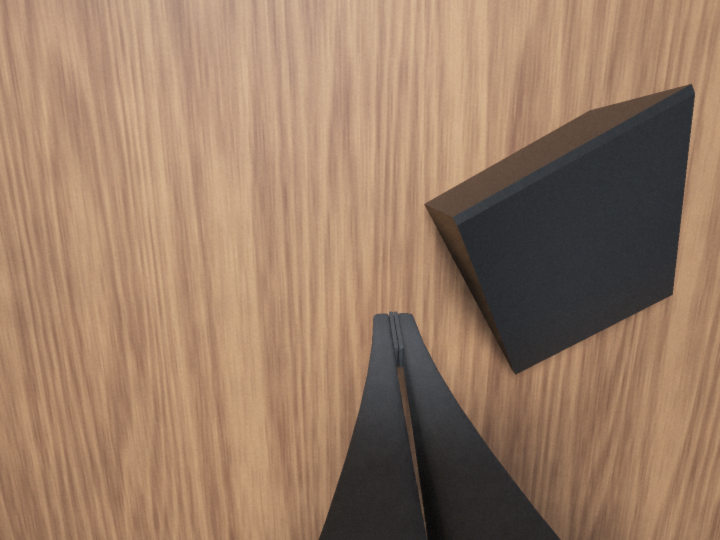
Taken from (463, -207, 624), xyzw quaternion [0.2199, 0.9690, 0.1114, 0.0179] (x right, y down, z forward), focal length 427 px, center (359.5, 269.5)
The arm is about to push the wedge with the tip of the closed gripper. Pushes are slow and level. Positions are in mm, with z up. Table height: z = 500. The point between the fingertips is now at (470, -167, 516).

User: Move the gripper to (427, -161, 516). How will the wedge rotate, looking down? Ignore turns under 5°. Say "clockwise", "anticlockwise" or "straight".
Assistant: anticlockwise
